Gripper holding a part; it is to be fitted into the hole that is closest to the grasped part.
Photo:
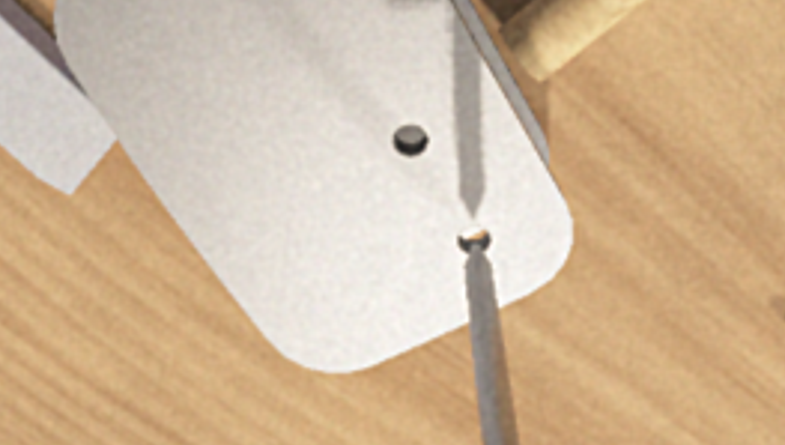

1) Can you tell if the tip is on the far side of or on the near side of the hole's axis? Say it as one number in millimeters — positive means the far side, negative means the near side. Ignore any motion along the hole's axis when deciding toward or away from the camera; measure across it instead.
-1

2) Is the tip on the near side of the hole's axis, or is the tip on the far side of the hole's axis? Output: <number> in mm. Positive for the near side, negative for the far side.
1

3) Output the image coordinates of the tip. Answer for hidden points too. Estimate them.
(475, 244)

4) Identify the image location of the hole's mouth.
(474, 240)

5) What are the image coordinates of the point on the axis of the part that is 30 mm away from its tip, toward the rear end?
(493, 389)

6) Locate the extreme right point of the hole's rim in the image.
(490, 238)

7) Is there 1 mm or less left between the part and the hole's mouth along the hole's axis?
no

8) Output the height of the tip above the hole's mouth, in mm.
3 mm

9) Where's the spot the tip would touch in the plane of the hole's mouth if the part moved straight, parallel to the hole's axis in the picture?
(473, 232)

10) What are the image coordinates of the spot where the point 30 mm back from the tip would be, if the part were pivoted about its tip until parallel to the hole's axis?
(493, 389)

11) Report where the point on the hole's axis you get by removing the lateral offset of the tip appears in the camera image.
(475, 252)
